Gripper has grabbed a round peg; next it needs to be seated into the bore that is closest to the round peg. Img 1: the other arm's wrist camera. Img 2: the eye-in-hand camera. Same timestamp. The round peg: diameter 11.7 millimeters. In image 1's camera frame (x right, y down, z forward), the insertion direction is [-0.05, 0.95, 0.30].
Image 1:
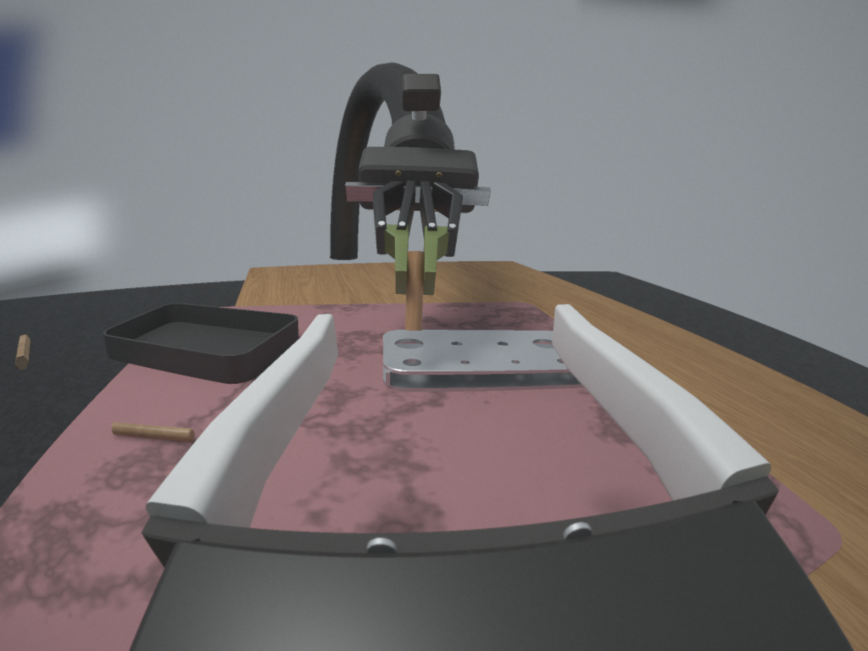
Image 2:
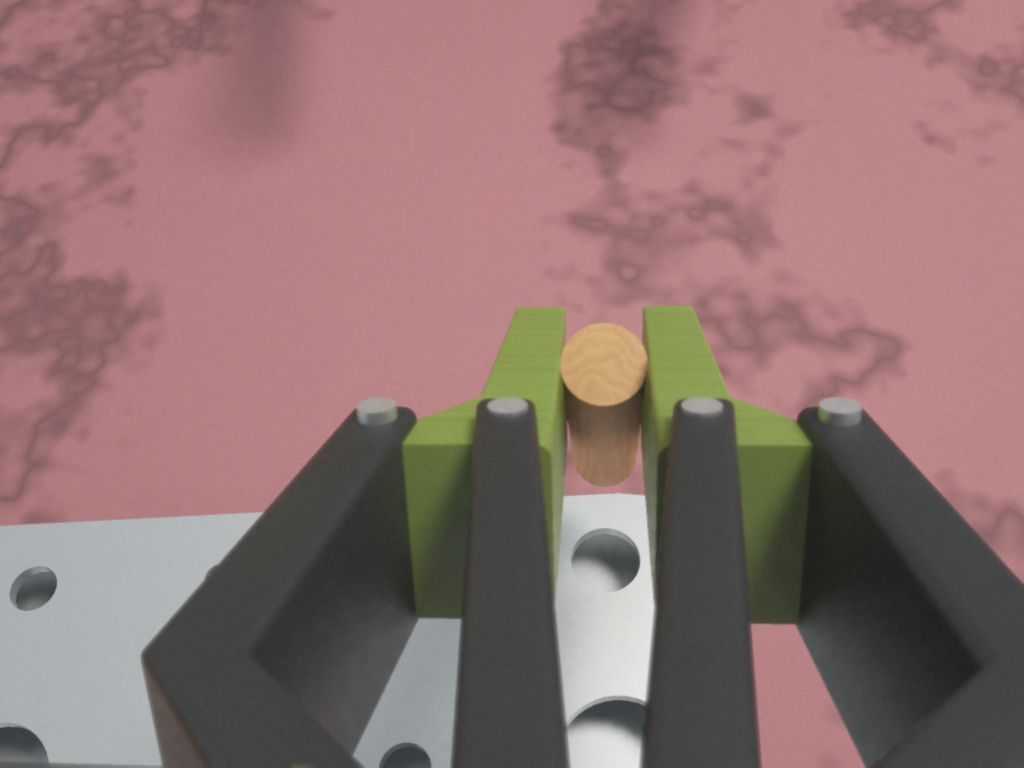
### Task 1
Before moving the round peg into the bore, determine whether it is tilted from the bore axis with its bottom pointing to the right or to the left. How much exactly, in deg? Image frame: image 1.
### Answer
0 deg
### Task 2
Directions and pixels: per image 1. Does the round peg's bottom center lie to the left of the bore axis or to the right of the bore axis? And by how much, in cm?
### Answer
right, 0.02 cm
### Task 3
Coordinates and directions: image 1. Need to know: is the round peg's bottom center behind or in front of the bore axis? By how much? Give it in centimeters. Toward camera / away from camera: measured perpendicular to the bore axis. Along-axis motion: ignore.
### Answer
in front, 0.84 cm
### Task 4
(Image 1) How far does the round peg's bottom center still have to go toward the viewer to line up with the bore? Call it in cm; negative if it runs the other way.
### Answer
-0.84
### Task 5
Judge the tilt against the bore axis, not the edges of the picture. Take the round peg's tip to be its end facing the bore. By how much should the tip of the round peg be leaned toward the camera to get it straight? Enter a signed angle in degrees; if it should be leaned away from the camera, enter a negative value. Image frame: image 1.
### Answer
-16°
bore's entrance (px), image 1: (412, 362)
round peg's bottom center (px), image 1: (413, 330)
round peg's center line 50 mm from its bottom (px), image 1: (416, 258)
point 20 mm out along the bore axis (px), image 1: (413, 336)
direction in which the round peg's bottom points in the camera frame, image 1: [-0.03, 1.00, 0.03]
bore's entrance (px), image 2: (605, 559)
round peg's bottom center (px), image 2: (604, 455)
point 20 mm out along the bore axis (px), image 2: (605, 515)
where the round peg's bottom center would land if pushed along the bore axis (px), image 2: (604, 521)
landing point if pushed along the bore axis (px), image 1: (412, 367)
